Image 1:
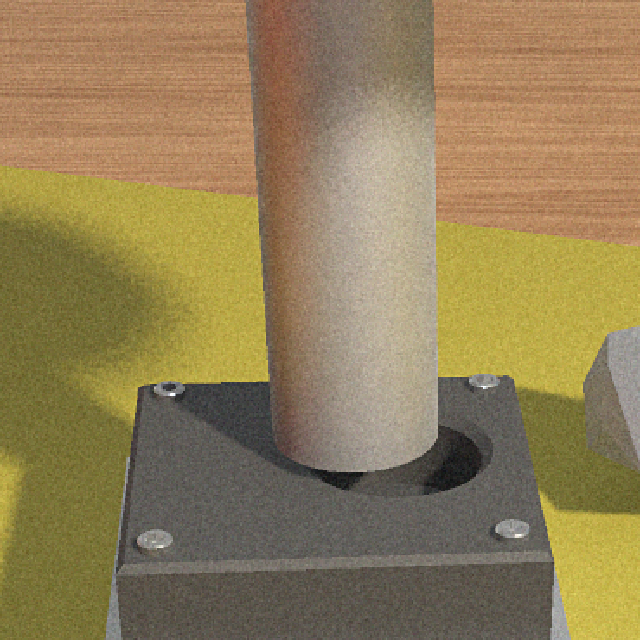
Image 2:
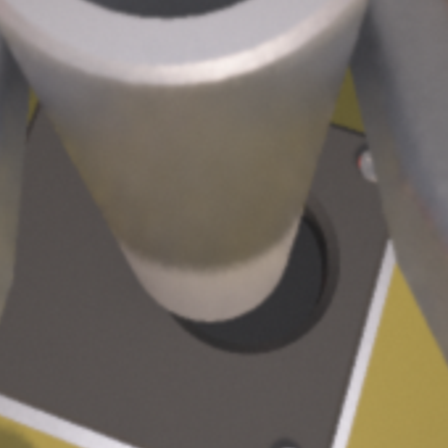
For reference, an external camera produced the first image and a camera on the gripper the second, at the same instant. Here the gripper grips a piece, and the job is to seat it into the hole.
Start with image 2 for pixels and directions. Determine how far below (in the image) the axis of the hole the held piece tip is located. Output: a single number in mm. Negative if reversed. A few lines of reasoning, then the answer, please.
Tip at (207, 237), hole at (244, 255)
Gap along the axis ≈ 3.1 mm
Pushed straight in, it lands at (207, 240)
Its miss has a component of 15.6 px toward the top of the picture
Scale that way ≈ 6.28 px/mm
Offset = 15.6 / 6.28 = 2.5 mm
Answer: -2.5

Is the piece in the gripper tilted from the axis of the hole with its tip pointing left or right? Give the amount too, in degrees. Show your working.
Tip at (207, 237)
50 mm back along its center line: (200, 168)
If it were straight, that would be at (205, 167)
The difference has a component of 5.4 px left
At about 8.37 px/mm, that's 5.4 / 8.37 = 0.6 mm
Its tail end leans asin(0.6 / 50) = 1° that way, so its tip points right
Answer: 1 deg right
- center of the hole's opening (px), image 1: (396, 449)
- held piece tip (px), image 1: (355, 432)
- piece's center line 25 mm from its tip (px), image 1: (350, 283)
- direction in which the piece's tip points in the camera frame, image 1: [0.00, 0.82, 0.57]
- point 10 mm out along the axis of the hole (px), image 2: (246, 245)
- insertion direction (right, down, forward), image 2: [0.09, 0.38, 0.92]
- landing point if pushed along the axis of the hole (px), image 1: (355, 449)
